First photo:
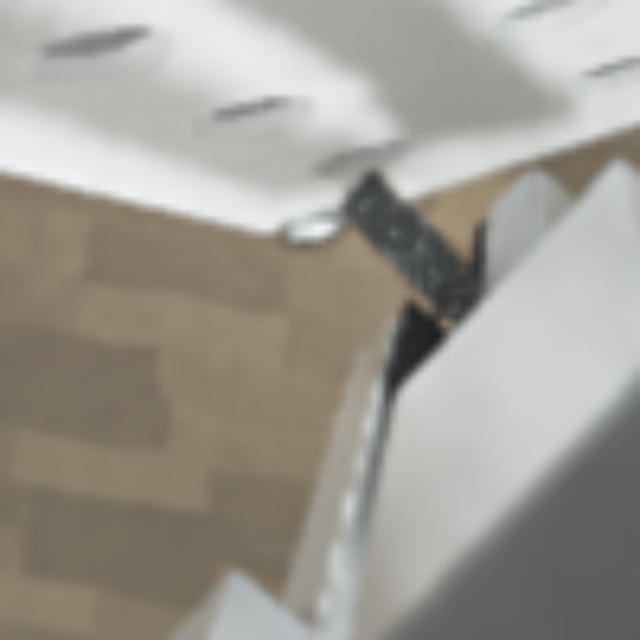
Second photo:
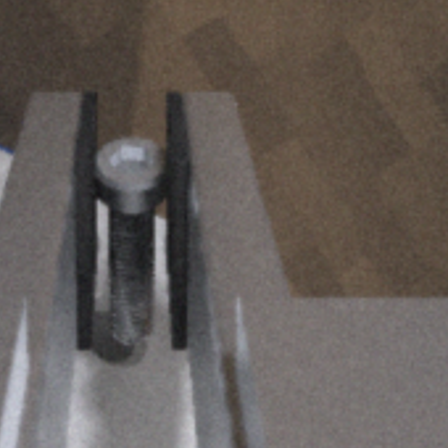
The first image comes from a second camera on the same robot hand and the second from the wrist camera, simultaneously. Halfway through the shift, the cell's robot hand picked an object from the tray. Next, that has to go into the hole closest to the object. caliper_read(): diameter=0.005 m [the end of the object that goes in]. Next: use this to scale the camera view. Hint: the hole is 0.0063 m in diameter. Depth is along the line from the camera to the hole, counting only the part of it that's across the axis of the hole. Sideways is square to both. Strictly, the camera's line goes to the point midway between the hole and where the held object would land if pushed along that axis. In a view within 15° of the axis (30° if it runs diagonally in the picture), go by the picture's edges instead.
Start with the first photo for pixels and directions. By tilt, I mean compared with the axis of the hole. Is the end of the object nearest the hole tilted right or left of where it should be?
left

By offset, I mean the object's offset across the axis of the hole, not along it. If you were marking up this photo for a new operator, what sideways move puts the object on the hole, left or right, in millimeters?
Right, 1.1 mm

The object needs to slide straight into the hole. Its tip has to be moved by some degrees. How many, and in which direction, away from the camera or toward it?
4 degrees, toward the camera.

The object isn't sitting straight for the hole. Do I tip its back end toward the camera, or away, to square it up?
Away
